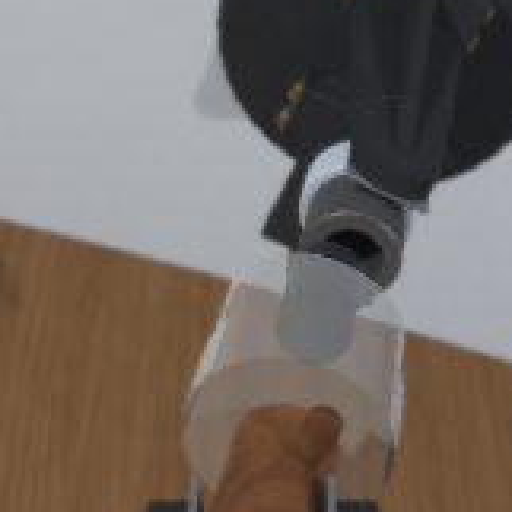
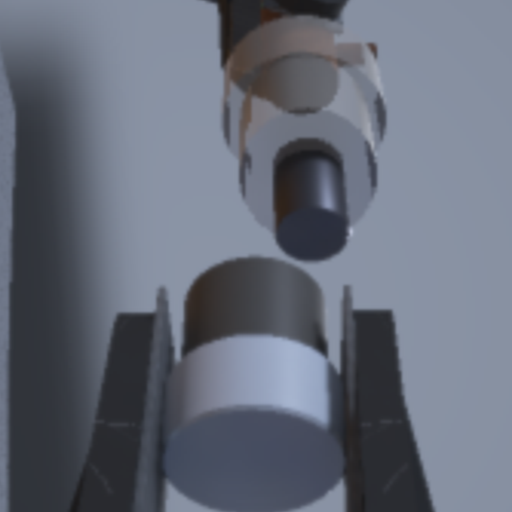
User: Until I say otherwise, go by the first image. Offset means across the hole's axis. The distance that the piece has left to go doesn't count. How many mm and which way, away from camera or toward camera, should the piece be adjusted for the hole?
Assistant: 9.0 mm away from the camera.

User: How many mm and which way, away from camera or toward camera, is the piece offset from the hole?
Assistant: 9.0 mm toward the camera.

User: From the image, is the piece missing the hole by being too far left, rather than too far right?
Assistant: Yes
